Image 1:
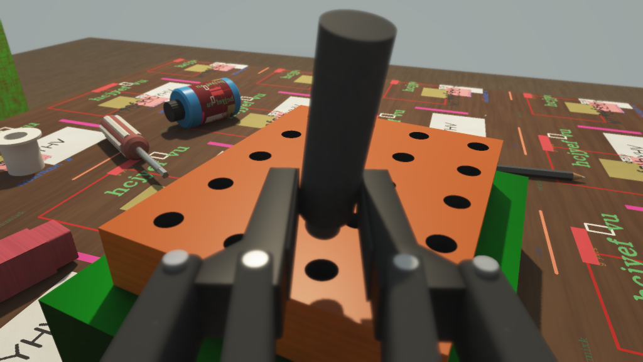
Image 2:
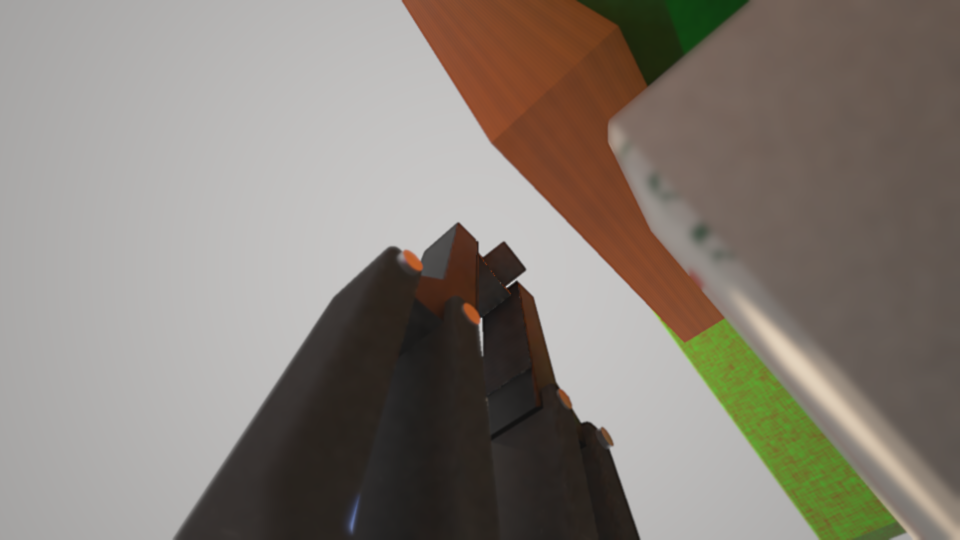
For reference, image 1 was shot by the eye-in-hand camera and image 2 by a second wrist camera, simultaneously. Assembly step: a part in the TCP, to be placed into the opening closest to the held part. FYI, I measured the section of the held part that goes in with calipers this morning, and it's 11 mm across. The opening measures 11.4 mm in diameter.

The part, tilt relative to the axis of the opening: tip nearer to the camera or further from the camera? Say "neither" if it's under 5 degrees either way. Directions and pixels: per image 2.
Further

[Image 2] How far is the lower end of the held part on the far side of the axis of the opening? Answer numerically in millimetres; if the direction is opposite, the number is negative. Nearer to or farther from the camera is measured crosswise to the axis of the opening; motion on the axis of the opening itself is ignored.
-2.1

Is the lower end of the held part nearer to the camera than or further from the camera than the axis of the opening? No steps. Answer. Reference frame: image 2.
Nearer
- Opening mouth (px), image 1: [321, 269]
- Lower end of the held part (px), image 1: [322, 227]
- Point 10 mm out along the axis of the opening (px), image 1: [322, 245]
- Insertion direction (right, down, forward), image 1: [-0.02, 0.88, 0.48]
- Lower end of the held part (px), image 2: [515, 255]
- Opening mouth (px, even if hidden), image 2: [565, 210]
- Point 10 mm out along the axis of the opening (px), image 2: [537, 233]
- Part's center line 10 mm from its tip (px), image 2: [488, 276]
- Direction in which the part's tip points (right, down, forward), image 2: [0.78, -0.61, -0.07]
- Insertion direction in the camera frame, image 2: [0.74, -0.60, -0.31]
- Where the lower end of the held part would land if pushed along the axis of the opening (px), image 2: [567, 213]
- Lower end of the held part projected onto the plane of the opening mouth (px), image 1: [321, 274]

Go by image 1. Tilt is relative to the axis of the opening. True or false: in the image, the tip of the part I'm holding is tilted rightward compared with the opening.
False

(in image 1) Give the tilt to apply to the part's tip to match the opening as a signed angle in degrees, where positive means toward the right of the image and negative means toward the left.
+5.8°
